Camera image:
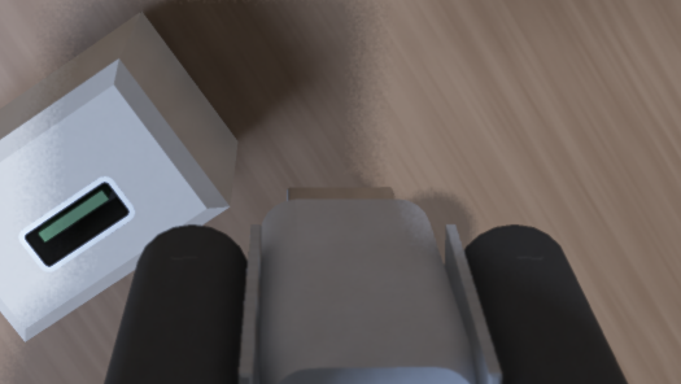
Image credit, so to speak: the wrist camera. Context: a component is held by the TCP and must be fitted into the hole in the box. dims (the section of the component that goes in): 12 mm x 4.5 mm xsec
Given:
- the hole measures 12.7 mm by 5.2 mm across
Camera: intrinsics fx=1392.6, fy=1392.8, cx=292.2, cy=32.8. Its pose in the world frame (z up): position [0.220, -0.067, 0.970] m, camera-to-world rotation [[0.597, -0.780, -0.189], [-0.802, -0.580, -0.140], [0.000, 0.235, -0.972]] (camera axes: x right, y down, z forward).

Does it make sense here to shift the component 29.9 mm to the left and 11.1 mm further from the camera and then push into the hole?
Not yet. Turn the component 35° anticlockwise, as seen from its rear end. Then make that move, and push it straight in.
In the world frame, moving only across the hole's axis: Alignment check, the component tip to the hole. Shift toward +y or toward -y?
+y
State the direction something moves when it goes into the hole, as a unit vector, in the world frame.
[0.00, 0.00, -1.00]
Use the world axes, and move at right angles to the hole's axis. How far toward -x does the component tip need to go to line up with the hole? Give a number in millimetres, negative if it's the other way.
23.4
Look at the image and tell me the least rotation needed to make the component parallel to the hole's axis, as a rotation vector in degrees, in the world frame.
[0, -2, 0]
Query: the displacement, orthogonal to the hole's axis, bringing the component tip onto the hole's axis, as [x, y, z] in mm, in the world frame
[-23.4, 21.7, 0.0]
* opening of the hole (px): (76, 224)
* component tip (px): (339, 205)
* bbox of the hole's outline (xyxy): [22, 179, 131, 268]
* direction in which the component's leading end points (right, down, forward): [-0.02, -0.21, 0.98]
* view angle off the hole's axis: 23°
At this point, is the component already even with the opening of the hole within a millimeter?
no
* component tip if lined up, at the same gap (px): (65, 253)
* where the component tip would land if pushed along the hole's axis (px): (337, 179)
